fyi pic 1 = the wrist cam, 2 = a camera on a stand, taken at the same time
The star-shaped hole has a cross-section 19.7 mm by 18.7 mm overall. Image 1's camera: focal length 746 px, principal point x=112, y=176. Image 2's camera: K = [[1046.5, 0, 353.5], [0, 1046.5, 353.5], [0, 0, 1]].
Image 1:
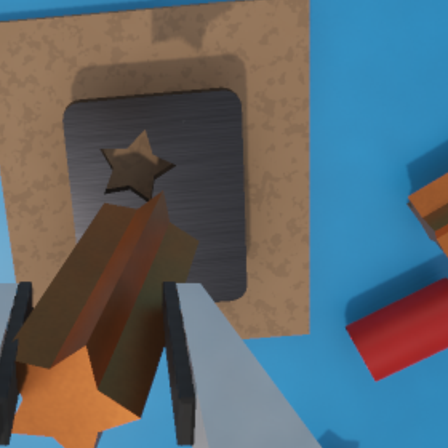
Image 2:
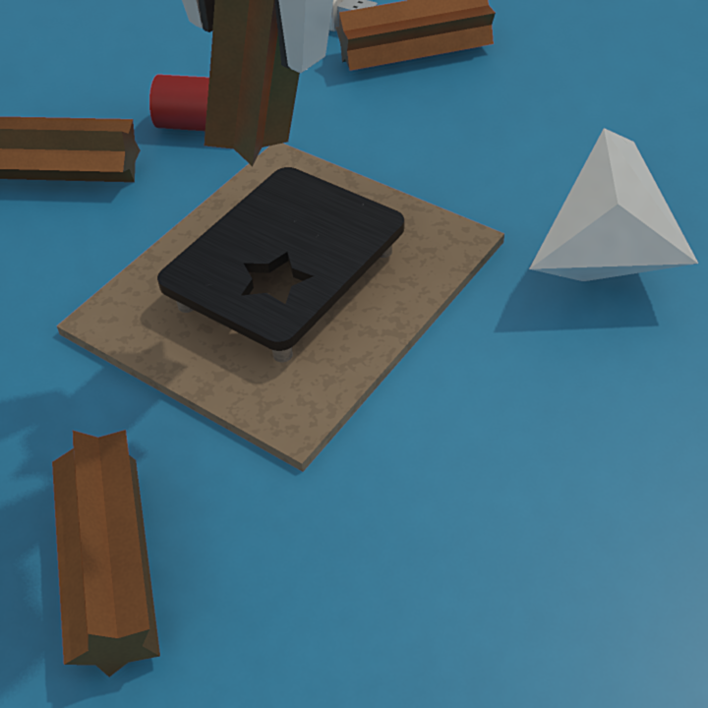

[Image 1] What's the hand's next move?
Tilt the gripped peg's rear end 14° to the right, pivoting on its leading end. Roll it 5° anticlockwise, as seen from its rear end. Move the gripped peg 0.9 mm to the left and 2.4 mm further from the camera. Then push it straight in.
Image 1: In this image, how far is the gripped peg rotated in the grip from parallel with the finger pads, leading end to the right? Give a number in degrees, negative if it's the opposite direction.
14
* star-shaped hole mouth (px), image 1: x=135, y=168
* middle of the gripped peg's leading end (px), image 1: x=146, y=235
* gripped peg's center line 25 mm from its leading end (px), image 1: x=113, y=302
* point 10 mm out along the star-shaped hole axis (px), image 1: x=136, y=182
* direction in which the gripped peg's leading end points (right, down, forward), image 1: [0.25, -0.35, 0.90]
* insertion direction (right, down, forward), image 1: [0.00, -0.33, 0.94]
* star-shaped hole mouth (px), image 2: x=274, y=277
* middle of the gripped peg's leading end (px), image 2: x=244, y=133
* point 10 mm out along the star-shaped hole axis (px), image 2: x=270, y=249
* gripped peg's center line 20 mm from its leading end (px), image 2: x=252, y=64
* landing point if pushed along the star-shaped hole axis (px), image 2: x=265, y=281
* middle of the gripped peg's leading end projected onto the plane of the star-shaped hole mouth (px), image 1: x=138, y=159
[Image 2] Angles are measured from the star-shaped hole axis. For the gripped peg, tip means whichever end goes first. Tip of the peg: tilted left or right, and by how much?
Left by 11°
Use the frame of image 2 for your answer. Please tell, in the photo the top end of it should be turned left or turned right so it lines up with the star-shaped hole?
left
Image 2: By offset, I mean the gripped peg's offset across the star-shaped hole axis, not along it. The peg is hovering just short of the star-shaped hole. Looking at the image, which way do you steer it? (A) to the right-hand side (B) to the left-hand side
A
